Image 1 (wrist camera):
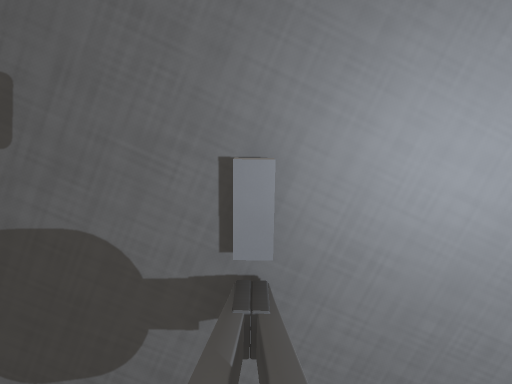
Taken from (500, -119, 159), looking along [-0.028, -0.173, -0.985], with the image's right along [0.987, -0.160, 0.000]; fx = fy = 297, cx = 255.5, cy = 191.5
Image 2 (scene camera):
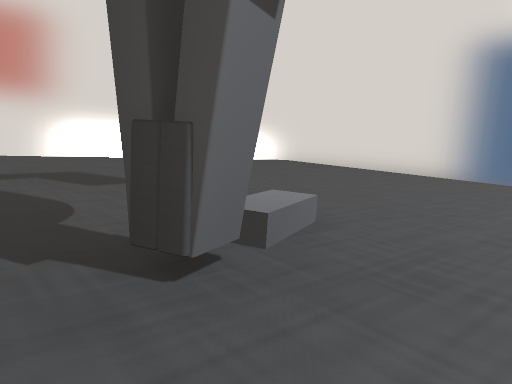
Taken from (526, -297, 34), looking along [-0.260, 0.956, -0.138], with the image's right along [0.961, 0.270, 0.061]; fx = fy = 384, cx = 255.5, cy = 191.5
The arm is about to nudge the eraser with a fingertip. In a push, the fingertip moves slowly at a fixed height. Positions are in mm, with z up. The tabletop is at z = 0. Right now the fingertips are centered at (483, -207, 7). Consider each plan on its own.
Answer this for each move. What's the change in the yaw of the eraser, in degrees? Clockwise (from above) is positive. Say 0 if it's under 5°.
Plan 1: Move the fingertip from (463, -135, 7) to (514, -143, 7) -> 62
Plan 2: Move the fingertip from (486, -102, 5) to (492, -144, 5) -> 0
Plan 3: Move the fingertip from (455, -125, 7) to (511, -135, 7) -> 55
